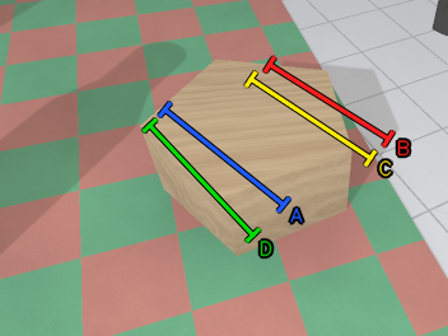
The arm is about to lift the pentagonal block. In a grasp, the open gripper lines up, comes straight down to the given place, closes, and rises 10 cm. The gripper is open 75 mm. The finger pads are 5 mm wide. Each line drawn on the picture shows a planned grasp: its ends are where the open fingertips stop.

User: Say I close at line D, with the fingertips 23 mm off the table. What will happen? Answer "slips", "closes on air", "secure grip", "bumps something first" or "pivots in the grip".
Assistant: secure grip
